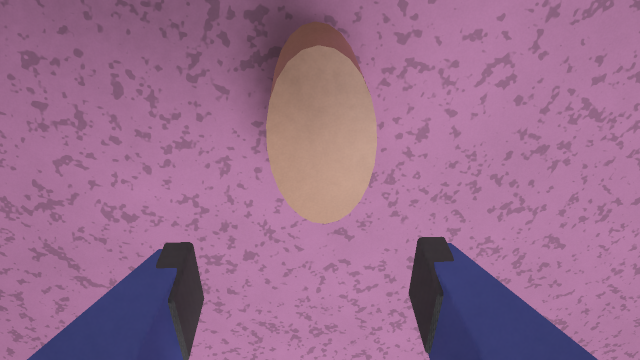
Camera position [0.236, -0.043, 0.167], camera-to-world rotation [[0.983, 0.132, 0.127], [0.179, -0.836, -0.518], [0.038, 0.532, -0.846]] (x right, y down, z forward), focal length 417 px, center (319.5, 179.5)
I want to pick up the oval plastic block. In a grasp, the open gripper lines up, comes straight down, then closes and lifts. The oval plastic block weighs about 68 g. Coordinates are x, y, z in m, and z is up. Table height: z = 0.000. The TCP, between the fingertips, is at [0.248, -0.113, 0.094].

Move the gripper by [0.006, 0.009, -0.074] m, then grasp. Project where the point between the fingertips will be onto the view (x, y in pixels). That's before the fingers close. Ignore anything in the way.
[324, 115]

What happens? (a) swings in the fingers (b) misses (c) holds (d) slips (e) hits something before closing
c
